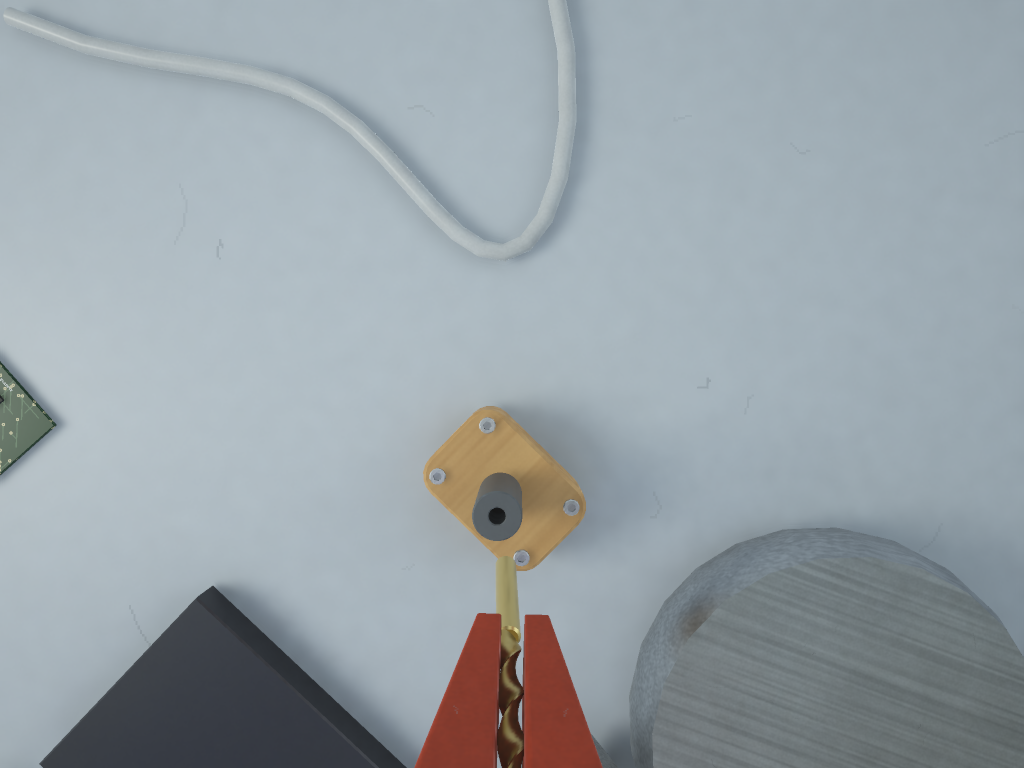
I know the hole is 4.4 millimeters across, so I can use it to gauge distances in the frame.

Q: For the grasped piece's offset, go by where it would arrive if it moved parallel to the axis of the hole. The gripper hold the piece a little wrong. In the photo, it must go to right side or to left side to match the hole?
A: Left side
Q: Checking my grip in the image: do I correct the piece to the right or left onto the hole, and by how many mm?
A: Left, 3.0 mm
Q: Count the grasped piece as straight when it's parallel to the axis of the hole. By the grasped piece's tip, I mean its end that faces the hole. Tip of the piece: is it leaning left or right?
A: Left.
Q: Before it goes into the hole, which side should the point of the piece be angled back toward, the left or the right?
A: It should be angled back toward the right.
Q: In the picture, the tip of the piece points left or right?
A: left
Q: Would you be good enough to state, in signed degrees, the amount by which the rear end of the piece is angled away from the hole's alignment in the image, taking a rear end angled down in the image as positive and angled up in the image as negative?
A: +12°
